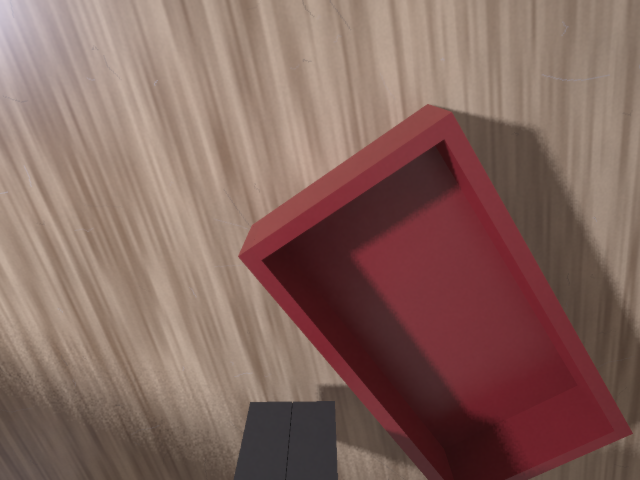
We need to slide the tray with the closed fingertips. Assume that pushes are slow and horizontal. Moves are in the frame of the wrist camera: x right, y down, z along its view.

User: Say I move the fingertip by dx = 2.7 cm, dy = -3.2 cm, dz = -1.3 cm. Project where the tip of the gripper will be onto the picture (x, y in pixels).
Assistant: (388, 330)

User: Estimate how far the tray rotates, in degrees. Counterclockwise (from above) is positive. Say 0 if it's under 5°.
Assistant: -27

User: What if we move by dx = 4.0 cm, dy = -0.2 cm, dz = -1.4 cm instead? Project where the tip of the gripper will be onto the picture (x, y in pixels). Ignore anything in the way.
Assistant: (437, 443)

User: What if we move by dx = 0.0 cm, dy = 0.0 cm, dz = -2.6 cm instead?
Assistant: (287, 473)

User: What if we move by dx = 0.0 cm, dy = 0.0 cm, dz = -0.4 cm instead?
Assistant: (293, 432)
